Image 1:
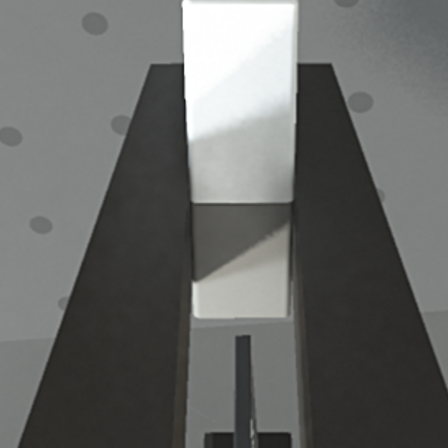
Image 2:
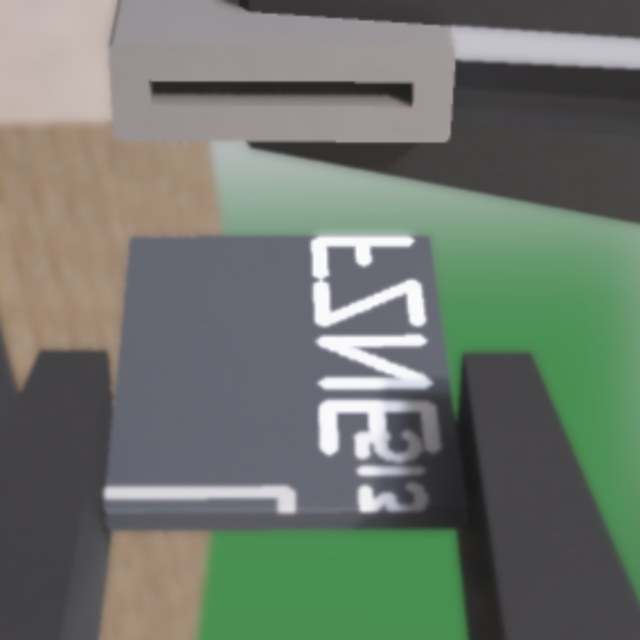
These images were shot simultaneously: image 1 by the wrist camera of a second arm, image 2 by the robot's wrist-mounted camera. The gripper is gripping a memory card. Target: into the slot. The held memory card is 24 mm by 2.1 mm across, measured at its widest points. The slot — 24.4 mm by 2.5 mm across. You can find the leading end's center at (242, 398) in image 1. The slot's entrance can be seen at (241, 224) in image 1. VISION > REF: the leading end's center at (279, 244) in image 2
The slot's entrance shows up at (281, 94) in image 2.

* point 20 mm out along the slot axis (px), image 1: (242, 358)
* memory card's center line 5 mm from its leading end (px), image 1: (245, 427)
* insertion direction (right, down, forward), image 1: [0.00, -0.87, -0.49]
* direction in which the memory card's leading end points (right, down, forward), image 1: [-0.06, -0.88, -0.48]
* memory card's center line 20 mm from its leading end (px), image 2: (283, 404)
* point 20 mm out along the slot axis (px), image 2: (280, 203)
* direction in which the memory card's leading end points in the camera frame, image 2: [-0.01, -0.63, 0.77]
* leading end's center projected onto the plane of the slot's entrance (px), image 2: (281, 94)
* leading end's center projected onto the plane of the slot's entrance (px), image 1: (242, 224)
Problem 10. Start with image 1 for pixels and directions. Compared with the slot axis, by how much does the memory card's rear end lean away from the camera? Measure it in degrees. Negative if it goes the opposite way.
-1
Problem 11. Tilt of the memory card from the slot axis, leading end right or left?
left
